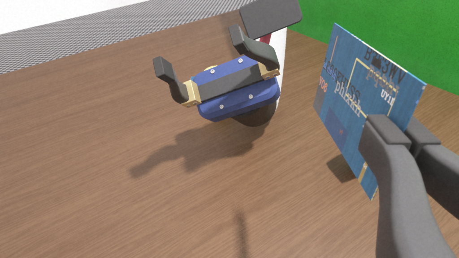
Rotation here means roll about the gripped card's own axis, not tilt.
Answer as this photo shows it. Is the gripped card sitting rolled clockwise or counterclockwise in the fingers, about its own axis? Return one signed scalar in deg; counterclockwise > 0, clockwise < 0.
-4
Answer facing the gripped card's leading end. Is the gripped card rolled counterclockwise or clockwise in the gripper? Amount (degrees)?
Counterclockwise, 4°
